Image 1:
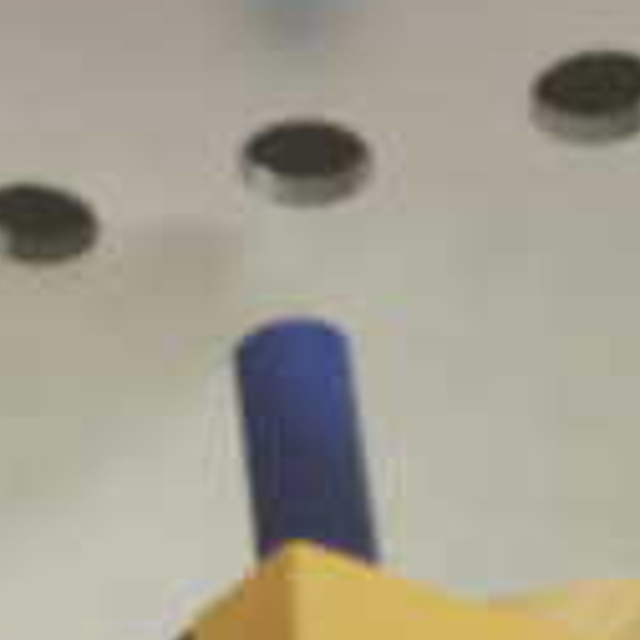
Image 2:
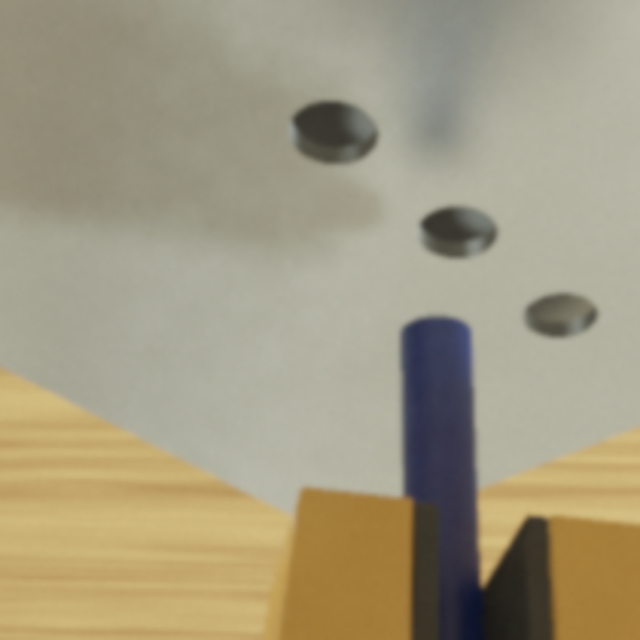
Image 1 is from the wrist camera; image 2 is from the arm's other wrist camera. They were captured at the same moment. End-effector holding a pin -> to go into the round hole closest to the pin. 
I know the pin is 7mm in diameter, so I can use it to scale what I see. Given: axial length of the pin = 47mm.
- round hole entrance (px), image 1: (305, 164)
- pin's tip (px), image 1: (291, 352)
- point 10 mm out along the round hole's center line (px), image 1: (305, 301)
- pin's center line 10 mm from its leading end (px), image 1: (310, 500)
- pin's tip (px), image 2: (436, 334)
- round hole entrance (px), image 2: (457, 233)
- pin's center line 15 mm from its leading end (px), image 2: (439, 477)
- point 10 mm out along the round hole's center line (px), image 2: (457, 315)
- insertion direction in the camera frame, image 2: [0.00, -0.90, 0.44]
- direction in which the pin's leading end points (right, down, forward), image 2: [-0.03, -0.94, 0.34]
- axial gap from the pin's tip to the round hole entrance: 0.0123 m
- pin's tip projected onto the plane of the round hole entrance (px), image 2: (436, 232)
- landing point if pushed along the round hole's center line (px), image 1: (292, 185)
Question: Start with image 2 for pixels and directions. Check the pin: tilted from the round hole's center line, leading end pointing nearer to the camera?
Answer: yes
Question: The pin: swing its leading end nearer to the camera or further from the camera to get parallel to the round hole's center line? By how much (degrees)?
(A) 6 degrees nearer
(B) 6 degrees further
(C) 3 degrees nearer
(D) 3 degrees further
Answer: B
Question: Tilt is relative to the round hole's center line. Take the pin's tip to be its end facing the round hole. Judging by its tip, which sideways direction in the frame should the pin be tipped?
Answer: Right
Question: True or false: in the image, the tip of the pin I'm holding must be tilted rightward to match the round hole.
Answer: True
